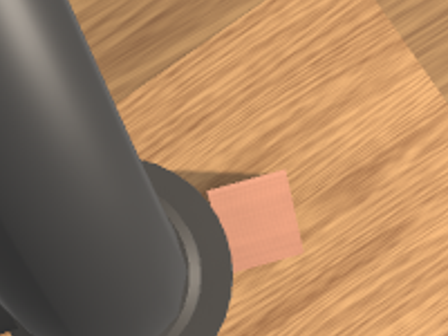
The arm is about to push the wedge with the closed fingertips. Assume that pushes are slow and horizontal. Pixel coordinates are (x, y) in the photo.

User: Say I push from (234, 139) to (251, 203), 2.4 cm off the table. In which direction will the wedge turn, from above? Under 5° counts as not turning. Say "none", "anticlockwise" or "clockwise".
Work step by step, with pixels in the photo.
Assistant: In the photo, it goes mostly down.
The center of mass is at (253, 211).
The push's line passes through the center of mass.
Pushing down, through the center of mass, slides it with almost no turn.
Answer: none
